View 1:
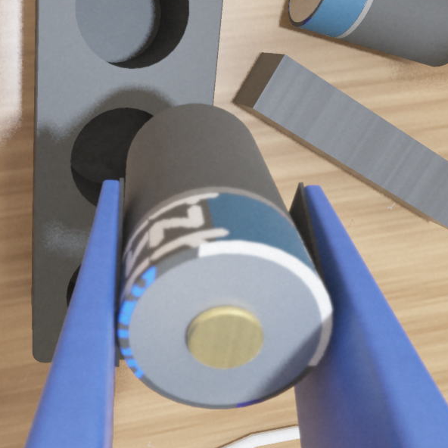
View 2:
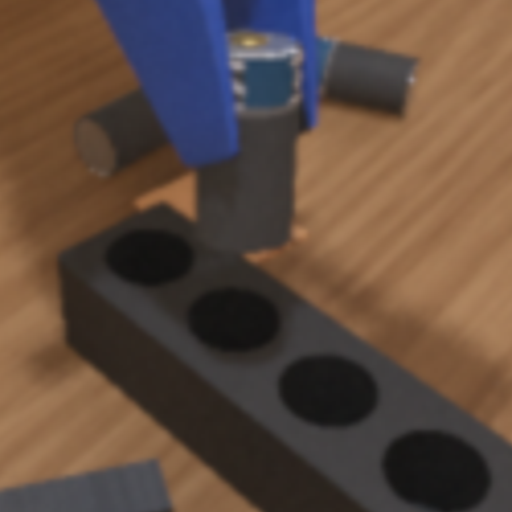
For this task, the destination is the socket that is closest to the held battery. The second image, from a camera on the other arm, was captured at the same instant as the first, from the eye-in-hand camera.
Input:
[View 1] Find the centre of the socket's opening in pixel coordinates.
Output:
[124, 161]
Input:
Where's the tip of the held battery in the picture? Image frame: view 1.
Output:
[192, 166]
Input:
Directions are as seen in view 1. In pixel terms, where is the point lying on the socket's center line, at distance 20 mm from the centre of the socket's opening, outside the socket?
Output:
[138, 180]
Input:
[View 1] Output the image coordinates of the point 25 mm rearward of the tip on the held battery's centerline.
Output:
[204, 230]
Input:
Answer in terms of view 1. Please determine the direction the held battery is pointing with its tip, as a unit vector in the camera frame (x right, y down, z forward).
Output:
[0.01, -0.46, 0.89]
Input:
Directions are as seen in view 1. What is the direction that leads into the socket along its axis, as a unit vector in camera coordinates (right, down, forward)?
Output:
[-0.17, -0.27, 0.95]
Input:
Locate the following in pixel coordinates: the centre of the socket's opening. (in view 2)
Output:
[233, 319]
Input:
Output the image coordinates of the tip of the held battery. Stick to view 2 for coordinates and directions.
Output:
[243, 234]
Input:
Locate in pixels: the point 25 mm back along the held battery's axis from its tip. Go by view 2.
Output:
[246, 143]
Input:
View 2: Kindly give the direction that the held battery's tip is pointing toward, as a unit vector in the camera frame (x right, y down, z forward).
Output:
[-0.02, 0.88, 0.48]
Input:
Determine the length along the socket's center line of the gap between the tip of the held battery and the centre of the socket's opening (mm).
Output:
40
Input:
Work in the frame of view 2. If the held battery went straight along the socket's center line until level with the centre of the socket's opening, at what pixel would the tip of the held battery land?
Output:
[235, 343]
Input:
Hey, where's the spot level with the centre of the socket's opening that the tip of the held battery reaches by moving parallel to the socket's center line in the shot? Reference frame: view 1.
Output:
[151, 133]
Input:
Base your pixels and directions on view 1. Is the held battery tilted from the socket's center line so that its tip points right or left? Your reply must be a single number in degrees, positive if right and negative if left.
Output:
10
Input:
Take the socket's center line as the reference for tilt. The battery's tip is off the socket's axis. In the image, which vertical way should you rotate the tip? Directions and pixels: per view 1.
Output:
Down
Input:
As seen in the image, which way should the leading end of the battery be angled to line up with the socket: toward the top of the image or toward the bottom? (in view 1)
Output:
bottom
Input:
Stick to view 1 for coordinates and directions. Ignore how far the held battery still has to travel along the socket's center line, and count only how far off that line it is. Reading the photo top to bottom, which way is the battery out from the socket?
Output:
Toward the top
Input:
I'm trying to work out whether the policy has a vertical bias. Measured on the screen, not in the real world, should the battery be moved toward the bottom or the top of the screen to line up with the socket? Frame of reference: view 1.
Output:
Bottom
